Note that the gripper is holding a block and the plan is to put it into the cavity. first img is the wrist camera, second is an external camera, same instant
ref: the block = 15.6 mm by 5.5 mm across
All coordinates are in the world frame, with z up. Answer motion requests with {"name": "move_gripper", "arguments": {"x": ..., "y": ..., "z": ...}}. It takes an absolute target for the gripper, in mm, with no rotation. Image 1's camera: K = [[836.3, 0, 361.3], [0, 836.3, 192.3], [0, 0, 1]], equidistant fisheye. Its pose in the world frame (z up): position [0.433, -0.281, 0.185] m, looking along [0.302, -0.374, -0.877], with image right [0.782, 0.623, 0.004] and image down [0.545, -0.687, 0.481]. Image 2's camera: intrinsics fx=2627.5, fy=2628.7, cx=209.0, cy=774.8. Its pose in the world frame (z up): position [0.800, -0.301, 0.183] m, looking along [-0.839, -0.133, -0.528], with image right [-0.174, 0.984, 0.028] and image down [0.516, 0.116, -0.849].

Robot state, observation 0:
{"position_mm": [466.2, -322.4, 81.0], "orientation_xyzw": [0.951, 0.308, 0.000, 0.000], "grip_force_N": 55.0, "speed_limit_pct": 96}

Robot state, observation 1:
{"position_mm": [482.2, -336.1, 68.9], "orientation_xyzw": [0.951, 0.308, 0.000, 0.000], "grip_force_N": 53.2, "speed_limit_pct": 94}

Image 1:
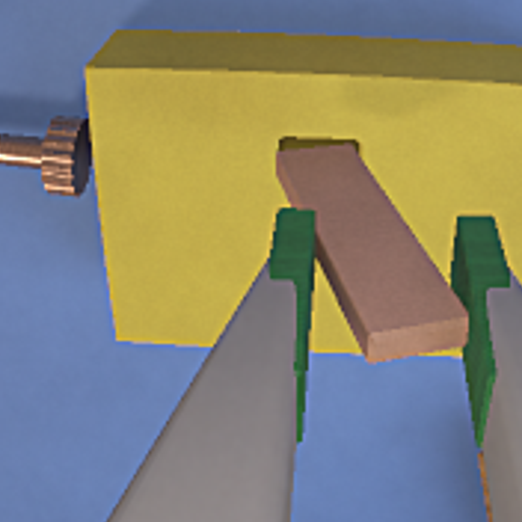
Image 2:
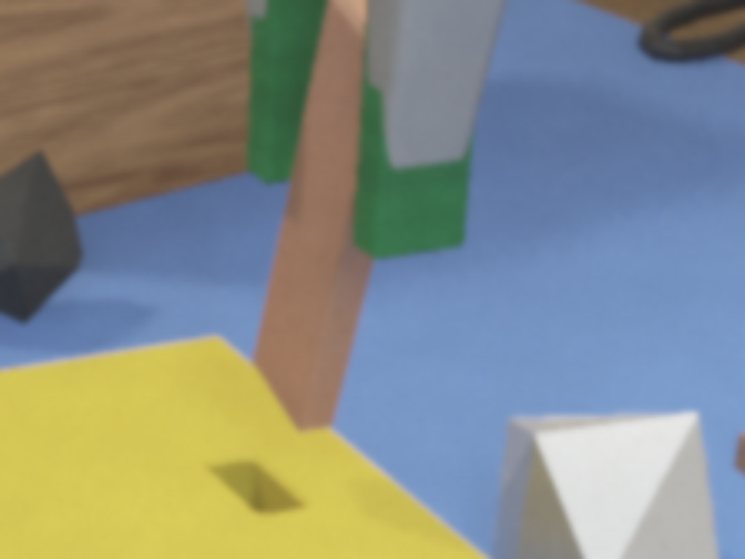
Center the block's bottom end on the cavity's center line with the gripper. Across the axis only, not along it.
{"name": "move_gripper", "arguments": {"x": 485.7, "y": -339.8, "z": 68.9}}
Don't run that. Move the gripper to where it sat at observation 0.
{"name": "move_gripper", "arguments": {"x": 466.2, "y": -322.4, "z": 81.0}}
